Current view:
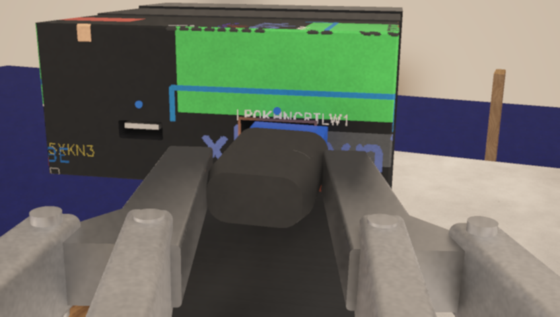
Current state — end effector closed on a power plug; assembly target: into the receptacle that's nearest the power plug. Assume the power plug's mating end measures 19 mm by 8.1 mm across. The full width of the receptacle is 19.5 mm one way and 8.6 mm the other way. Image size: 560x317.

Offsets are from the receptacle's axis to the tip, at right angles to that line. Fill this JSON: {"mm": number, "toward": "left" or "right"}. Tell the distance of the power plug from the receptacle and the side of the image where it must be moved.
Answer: {"mm": 4, "toward": "left"}
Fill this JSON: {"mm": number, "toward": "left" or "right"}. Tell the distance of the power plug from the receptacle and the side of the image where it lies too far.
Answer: {"mm": 4, "toward": "right"}
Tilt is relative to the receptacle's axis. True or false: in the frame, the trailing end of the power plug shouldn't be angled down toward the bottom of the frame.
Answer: True
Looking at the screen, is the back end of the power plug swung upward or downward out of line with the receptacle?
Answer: downward
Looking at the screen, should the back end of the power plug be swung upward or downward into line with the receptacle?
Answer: upward
